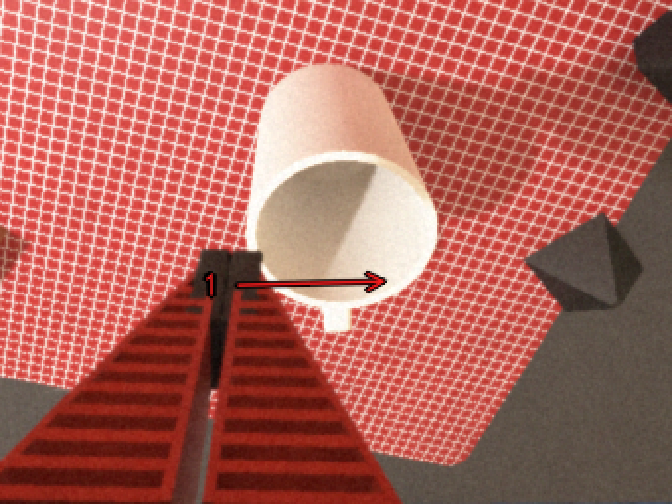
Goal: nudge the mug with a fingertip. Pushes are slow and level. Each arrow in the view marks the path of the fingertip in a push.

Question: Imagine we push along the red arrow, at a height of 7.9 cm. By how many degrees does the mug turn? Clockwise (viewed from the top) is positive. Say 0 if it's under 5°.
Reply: -32
